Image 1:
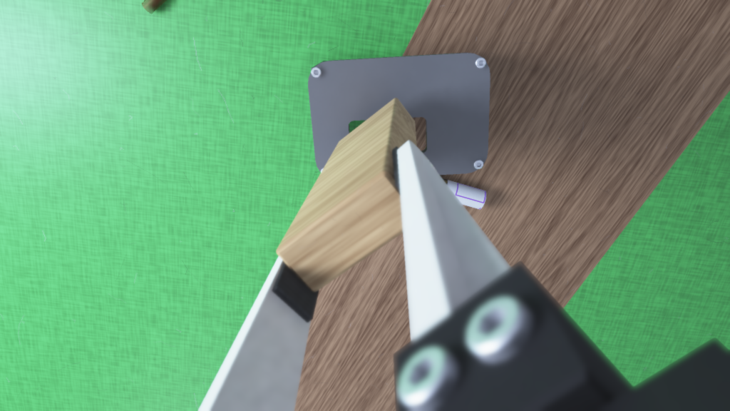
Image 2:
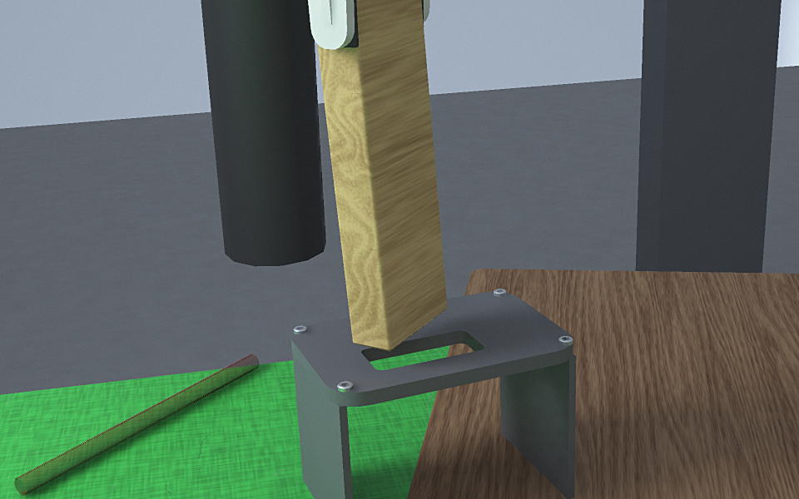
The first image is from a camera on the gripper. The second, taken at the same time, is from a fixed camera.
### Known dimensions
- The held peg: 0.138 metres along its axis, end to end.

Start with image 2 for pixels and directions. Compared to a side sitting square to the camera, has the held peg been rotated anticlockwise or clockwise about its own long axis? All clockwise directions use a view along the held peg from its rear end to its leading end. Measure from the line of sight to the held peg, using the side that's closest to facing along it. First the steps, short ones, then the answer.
Across its leading end, its midline runs from [385, 323] to [418, 330]
Square to the camera, that would run from [381, 329] to [421, 325]
So it's rolled about 36° clockwise
=> clockwise
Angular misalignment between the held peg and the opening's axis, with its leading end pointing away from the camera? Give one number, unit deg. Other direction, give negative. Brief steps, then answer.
If it were straight, the held peg would be seen about 67° from end-on
It's seen about 65° from end-on
Its rear end leans 67 - 65 = 2° nearer to the camera, so its leading end points further from the camera
=> 2
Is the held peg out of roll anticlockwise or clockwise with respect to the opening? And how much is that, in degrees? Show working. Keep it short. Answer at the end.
Across its leading end, its midline runs from [385, 323] to [418, 330]
Matched to the opening, that would run from [394, 319] to [409, 334]
So it's rolled about 35° anticlockwise
=> anticlockwise, 35 degrees
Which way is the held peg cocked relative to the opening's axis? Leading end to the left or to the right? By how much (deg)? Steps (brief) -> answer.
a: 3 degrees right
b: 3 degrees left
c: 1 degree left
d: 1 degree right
Leading end at [401, 327]
50 mm back along its center line: [389, 203]
If it were straight, that would be at [395, 202]
The difference has a component of 6.9 px to the left
At about 2.71 px/mm, that's 6.9 / 2.71 = 2.5 mm
Its rear end leans asin(2.5 / 50) = 3° that way, so its leading end points to the right
=> a
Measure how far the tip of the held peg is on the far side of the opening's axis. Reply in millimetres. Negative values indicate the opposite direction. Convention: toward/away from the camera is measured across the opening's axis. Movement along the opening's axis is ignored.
2.3
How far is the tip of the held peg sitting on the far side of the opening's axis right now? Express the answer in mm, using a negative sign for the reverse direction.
2.3
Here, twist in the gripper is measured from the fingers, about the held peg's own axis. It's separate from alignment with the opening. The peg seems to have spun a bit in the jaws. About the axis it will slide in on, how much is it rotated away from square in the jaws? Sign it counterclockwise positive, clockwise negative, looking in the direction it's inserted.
-4°
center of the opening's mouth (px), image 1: [388, 137]
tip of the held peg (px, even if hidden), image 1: [376, 132]
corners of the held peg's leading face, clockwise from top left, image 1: [340, 142], [395, 99], [413, 121], [357, 163]
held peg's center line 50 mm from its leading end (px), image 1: [369, 155]
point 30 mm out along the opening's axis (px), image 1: [389, 149]
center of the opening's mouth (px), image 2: [422, 349]
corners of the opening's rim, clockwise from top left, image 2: [359, 350], [464, 329], [486, 349], [377, 371]
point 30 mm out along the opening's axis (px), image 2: [419, 276]
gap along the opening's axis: 8.8 mm
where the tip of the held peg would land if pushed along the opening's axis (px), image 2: [402, 348]
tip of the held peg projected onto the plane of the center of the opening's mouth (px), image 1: [376, 129]
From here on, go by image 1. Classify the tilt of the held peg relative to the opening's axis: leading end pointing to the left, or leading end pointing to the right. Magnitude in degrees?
right, 3 degrees
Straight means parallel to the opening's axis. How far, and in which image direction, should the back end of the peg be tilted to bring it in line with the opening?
3° to the right
